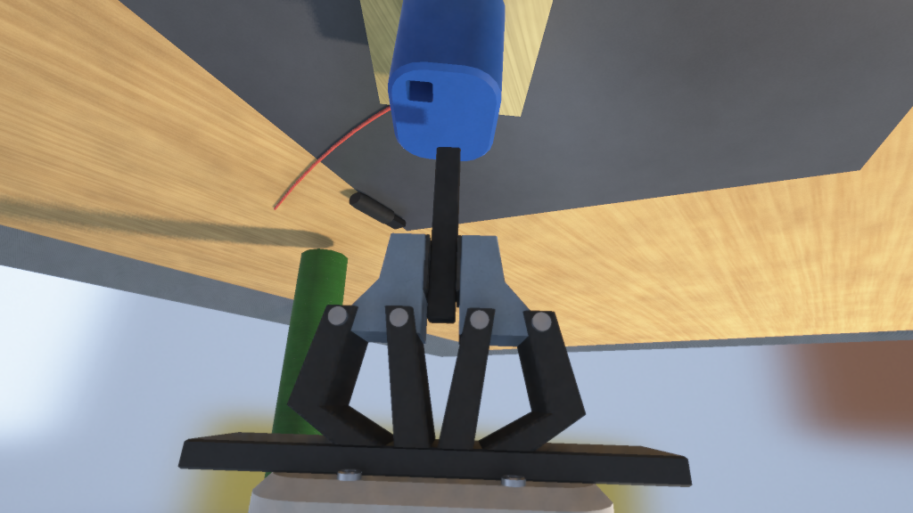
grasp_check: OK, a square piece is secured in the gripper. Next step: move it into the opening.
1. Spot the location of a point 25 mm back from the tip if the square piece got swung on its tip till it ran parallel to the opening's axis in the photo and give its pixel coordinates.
[441, 223]
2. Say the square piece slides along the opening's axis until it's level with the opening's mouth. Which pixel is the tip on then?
[452, 123]
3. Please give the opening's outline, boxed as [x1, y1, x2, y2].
[405, 79, 433, 102]
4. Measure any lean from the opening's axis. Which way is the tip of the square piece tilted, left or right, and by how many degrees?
Left, 3 degrees
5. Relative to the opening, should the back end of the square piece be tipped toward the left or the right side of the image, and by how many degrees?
Toward the left side, 3 degrees
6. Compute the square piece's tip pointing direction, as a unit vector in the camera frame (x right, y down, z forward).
[0.03, -0.94, 0.35]
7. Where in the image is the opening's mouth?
[419, 91]
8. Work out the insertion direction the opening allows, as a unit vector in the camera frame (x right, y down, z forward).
[0.08, -0.93, 0.36]
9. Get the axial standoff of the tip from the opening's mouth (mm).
12
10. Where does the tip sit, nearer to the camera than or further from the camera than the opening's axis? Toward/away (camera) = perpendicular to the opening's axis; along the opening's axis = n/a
Further
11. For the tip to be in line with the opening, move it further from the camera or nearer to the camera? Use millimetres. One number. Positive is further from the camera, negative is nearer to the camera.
-11
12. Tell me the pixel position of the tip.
[448, 153]
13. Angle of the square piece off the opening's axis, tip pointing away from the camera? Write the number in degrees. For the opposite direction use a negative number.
0
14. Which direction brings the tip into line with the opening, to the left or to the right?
Left
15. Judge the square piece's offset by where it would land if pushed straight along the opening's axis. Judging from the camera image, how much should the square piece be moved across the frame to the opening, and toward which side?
11 mm toward the left
